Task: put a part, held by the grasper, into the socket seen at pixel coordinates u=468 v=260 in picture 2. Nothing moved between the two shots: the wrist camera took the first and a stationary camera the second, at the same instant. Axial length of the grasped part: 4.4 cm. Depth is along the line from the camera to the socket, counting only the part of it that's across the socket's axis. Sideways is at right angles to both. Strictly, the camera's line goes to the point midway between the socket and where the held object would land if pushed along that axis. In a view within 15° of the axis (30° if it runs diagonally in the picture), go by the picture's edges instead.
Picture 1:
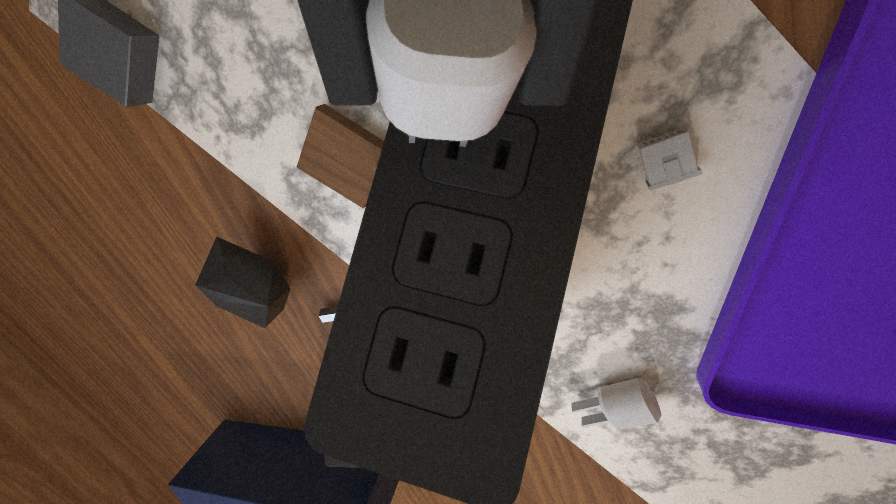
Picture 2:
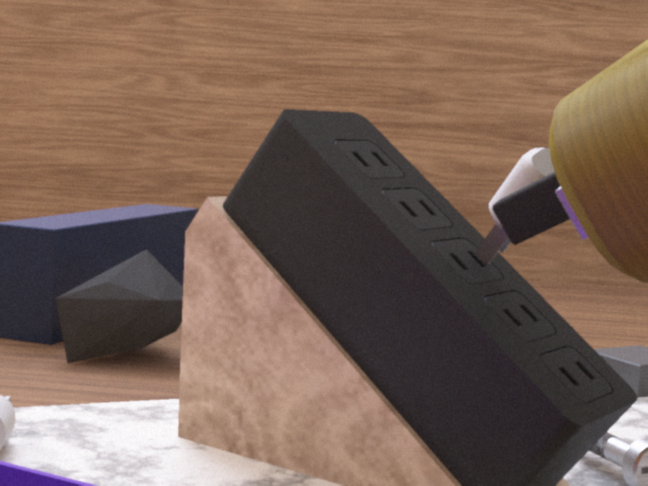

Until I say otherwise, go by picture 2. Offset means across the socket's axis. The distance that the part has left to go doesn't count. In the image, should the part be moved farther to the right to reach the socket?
No
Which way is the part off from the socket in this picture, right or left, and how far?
Right, 4.2 mm
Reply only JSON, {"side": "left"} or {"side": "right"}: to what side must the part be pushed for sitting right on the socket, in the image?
{"side": "left"}
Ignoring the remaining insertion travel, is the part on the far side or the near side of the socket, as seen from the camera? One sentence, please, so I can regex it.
It is on the far side.
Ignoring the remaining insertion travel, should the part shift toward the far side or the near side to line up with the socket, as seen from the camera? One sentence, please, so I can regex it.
It should shift toward the near side.
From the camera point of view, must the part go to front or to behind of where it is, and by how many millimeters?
To front, 9.7 mm
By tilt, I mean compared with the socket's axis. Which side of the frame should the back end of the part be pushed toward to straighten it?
Right
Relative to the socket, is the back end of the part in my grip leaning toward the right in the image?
No
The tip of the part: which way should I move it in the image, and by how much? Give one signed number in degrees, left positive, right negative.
2°
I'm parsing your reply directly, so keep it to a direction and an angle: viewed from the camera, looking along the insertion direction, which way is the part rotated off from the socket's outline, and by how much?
counterclockwise 12°
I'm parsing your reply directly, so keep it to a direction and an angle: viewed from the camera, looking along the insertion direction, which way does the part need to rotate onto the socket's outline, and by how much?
clockwise 12°
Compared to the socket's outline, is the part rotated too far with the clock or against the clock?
against
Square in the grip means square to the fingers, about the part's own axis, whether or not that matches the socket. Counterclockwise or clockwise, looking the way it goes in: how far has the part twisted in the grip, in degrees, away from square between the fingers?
clockwise, 3 degrees
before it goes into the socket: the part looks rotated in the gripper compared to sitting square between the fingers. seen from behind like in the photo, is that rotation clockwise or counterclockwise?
clockwise
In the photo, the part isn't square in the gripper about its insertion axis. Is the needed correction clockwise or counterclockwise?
Counterclockwise
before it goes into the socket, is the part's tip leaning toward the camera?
no
